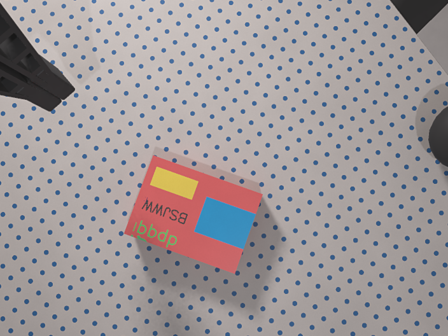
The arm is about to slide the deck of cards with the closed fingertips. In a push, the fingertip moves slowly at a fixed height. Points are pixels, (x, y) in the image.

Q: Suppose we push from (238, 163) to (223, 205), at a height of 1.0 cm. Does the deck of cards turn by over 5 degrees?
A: Yes
